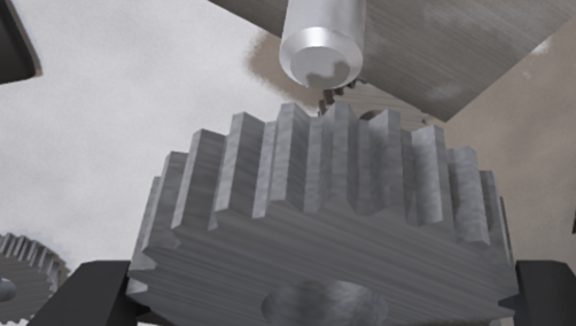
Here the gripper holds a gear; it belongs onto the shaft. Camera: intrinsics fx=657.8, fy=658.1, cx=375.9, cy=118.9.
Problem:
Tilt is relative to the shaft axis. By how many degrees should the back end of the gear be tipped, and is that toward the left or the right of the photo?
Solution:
2°, toward the left.
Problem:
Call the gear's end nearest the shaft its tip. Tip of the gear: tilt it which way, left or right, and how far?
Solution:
2° to the right
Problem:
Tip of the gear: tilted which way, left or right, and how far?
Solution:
2° to the left
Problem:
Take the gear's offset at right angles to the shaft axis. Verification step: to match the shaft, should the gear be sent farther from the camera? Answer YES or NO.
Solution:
YES
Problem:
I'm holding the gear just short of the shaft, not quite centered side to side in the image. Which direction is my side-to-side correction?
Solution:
Leftward.
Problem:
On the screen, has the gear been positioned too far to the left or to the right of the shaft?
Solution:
It has been positioned too far to the right.
